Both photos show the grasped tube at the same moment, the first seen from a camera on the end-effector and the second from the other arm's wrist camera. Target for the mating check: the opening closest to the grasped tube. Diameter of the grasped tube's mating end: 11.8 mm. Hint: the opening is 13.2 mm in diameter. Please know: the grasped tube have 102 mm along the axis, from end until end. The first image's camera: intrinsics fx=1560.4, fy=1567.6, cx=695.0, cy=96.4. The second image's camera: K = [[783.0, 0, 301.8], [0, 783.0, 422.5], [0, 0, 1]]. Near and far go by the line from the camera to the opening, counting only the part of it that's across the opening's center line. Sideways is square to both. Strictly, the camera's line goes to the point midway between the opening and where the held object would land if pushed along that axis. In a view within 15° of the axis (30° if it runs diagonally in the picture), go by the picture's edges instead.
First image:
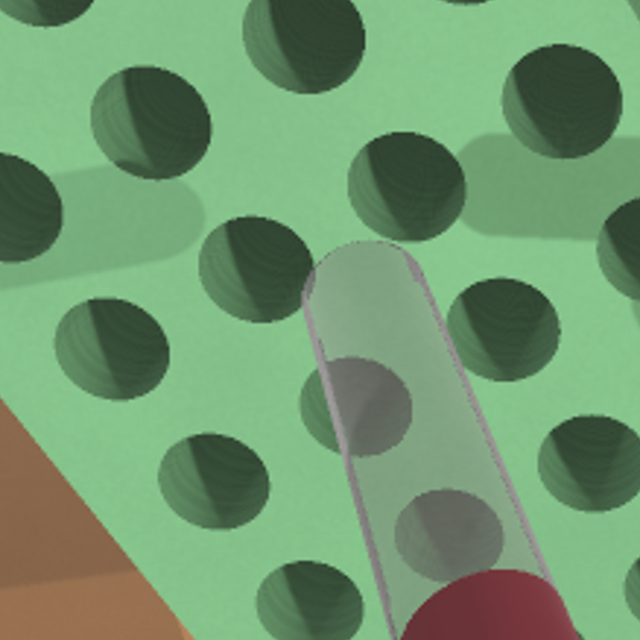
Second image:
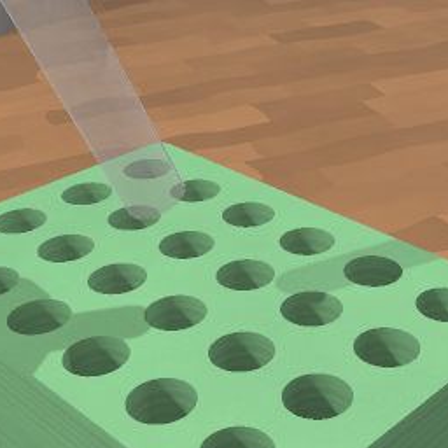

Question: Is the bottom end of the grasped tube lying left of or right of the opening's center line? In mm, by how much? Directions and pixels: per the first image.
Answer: 0 mm
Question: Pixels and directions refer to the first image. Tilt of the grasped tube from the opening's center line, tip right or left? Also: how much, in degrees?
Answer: left, 19.9°
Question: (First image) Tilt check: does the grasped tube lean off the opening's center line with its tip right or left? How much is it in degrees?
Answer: left, 19.9°
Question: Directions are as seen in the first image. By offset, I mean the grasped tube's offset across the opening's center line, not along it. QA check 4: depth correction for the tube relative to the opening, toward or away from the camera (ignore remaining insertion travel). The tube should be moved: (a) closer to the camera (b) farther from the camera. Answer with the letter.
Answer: a
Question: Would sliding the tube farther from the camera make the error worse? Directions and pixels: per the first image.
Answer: Yes
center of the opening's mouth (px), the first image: (406, 187)
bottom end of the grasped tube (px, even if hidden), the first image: (363, 290)
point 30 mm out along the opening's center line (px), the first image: (350, 310)
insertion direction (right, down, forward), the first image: [0.00, -0.32, 0.95]
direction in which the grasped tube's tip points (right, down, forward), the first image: [-0.35, -0.36, 0.86]
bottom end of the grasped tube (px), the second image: (159, 202)
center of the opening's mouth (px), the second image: (175, 312)
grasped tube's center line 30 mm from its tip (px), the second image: (70, 48)
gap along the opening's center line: 24 mm
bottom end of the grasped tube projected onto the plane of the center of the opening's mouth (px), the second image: (175, 310)
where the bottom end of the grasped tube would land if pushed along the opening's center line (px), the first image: (406, 193)
